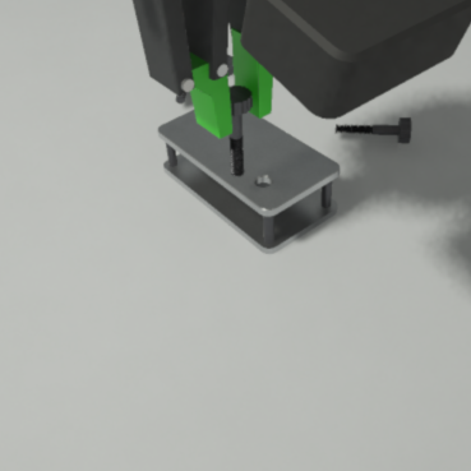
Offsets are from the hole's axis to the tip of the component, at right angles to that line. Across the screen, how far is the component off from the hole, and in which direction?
11.4 mm to the left

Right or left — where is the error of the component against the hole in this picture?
Left

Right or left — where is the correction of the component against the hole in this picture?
Right

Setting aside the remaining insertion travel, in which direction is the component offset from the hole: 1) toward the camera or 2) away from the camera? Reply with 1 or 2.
1
